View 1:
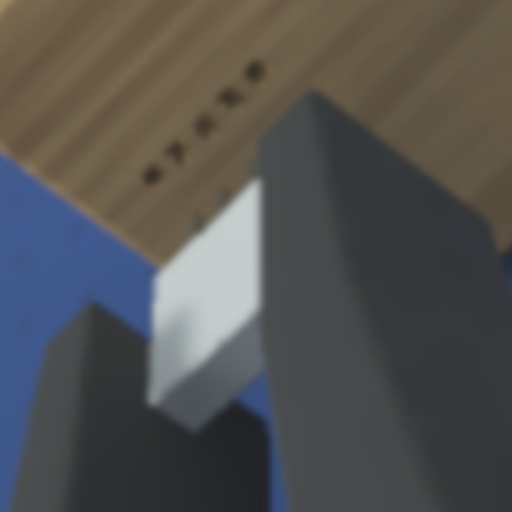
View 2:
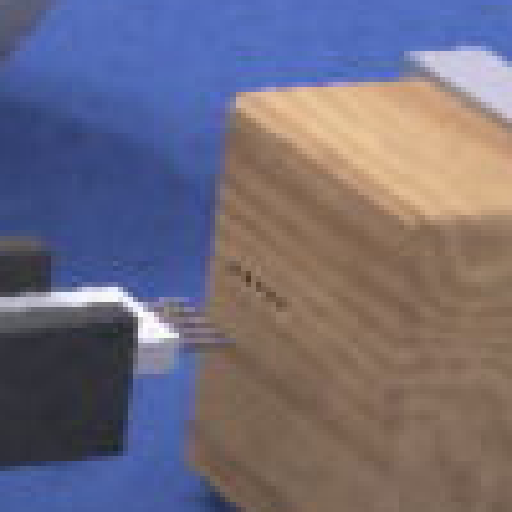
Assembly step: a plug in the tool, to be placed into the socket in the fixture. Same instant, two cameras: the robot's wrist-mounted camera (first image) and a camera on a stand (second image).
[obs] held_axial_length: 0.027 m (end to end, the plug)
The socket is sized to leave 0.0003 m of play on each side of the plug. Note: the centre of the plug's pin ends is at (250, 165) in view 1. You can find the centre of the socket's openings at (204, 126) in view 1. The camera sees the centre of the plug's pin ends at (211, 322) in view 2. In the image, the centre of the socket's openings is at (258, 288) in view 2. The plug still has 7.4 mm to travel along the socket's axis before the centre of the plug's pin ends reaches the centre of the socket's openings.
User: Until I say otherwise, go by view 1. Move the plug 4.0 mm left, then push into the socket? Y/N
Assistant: Yes. It's already straight, so go ahead.
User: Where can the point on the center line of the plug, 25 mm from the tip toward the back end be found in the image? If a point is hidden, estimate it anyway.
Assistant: (254, 332)
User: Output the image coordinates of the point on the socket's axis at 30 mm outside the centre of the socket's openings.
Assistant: (198, 314)
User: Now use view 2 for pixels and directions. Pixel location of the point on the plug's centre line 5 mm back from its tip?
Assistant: (175, 325)
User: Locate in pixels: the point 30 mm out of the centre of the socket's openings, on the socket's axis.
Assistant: (40, 307)
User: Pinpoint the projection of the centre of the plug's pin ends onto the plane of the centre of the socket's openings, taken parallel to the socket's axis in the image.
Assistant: (265, 317)
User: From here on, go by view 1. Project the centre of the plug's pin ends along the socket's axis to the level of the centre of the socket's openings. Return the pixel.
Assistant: (250, 124)
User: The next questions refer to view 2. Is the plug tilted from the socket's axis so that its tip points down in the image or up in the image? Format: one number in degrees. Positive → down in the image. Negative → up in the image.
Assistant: 0
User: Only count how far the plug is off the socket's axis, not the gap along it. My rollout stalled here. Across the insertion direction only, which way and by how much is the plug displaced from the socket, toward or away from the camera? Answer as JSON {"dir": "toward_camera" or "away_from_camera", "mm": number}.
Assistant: {"dir": "toward_camera", "mm": 1.5}
